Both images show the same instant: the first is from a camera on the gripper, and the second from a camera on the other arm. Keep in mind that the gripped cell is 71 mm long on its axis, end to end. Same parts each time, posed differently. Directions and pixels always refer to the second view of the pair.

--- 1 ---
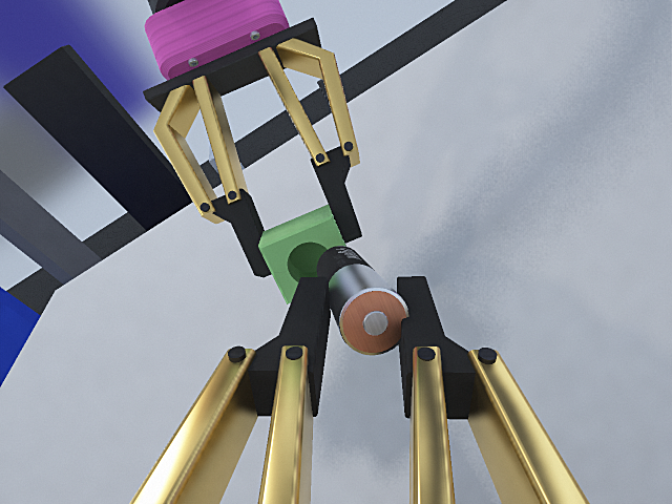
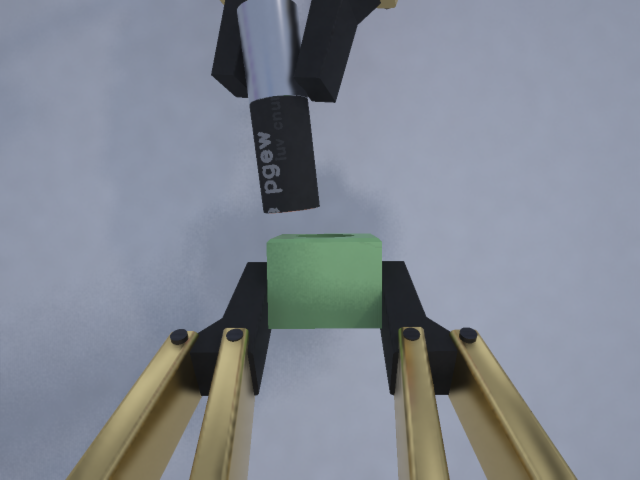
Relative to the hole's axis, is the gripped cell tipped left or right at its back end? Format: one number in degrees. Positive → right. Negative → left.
-6

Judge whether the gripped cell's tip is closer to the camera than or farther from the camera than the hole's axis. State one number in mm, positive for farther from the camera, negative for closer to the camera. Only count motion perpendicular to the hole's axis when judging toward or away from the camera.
5.1
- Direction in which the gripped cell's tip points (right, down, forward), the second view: [0.11, 0.98, 0.15]

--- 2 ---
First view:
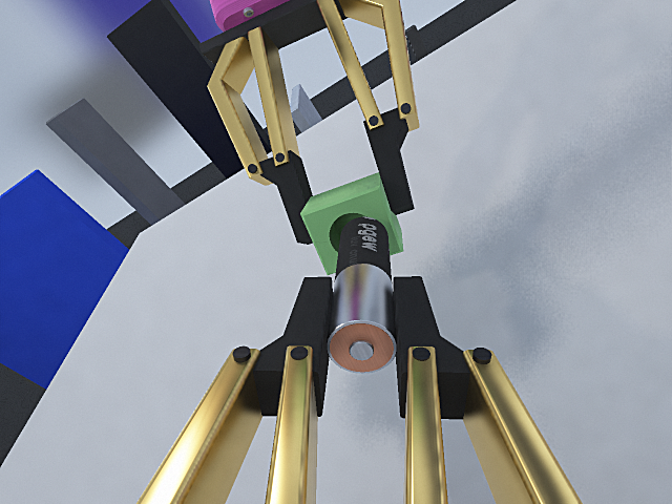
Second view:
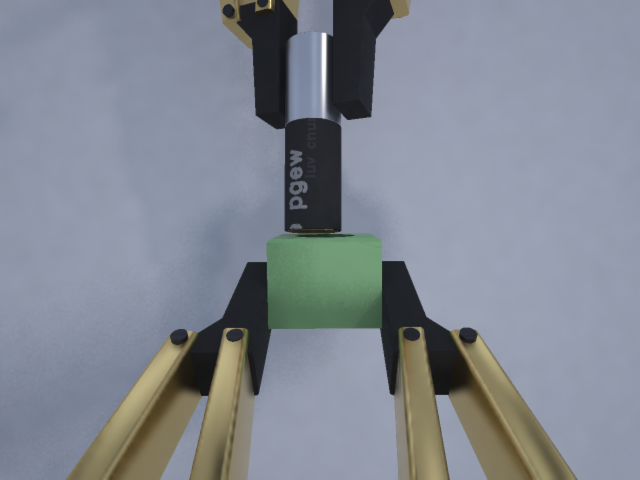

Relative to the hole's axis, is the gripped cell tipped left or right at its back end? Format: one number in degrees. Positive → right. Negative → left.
1

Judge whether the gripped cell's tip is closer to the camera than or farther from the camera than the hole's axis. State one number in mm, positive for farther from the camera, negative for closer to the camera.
2.2
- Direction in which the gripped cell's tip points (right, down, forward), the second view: [0.00, 1.00, -0.06]

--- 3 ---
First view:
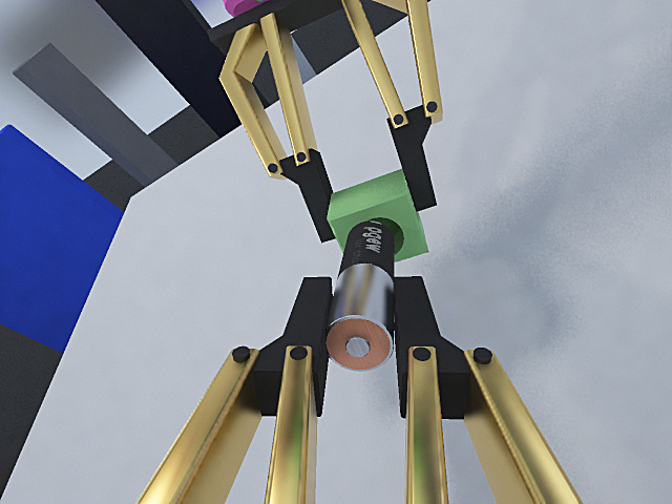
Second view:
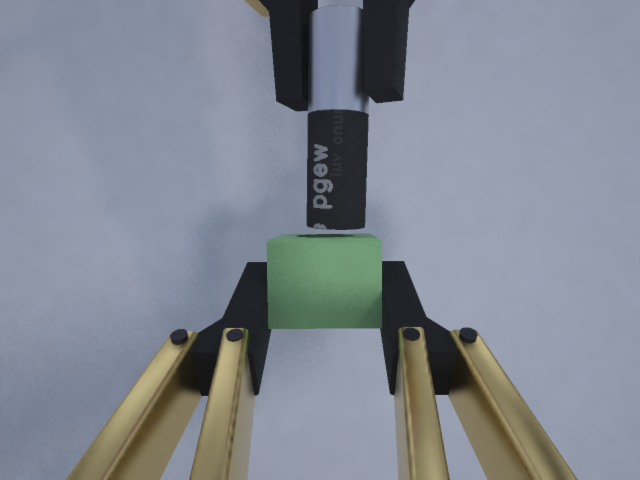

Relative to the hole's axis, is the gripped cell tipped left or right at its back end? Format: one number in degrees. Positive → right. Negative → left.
2

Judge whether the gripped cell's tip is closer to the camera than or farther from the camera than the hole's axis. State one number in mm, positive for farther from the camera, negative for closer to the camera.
-1.5
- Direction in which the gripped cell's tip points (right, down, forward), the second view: [-0.02, 0.99, 0.15]

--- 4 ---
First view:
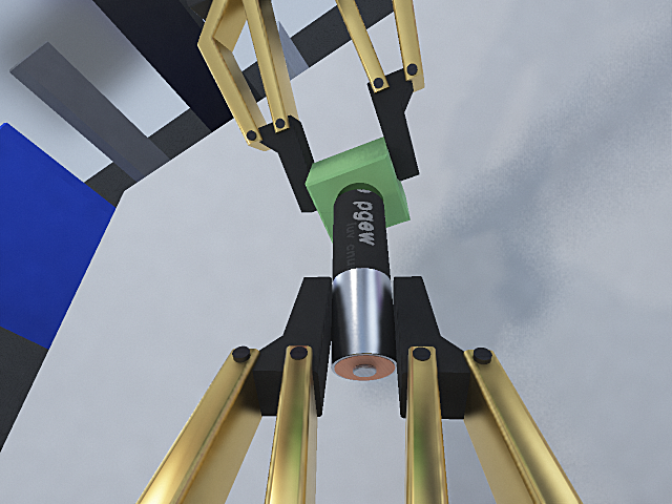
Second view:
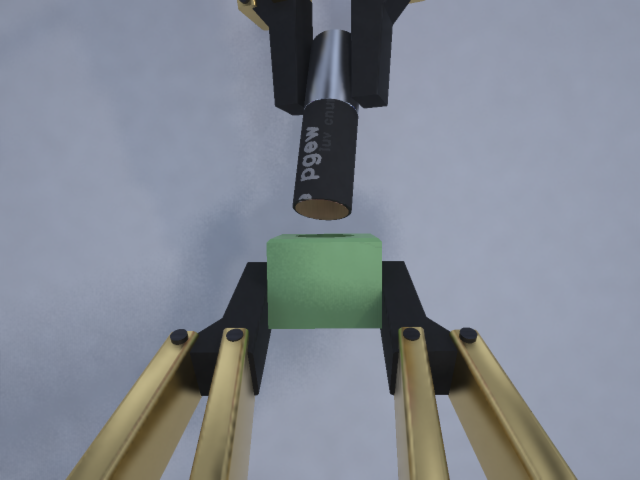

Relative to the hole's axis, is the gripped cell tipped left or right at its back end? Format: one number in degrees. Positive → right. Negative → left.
6

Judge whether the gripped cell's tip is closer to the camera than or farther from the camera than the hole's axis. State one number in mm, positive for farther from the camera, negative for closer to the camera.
-3.1
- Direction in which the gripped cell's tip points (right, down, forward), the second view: [-0.08, 0.95, -0.29]

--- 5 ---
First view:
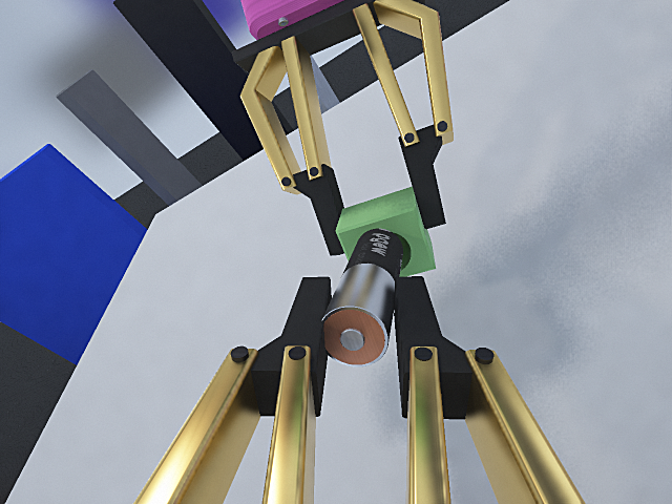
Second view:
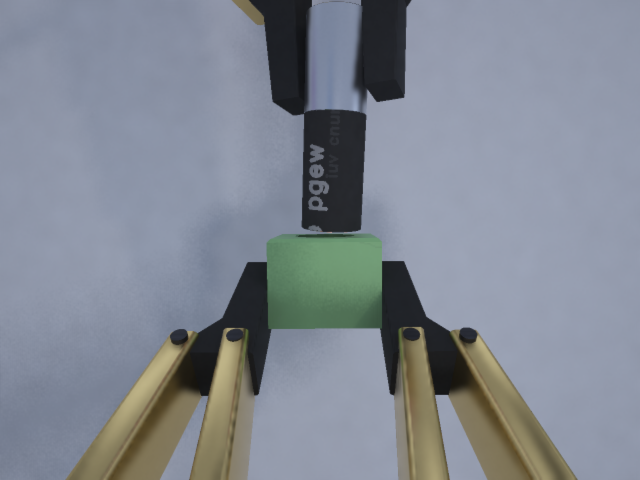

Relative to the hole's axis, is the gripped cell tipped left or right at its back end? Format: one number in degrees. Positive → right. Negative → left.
2

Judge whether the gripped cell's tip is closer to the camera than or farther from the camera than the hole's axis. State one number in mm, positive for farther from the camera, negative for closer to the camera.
-3.7
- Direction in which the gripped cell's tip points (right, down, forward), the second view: [-0.03, 0.98, 0.17]
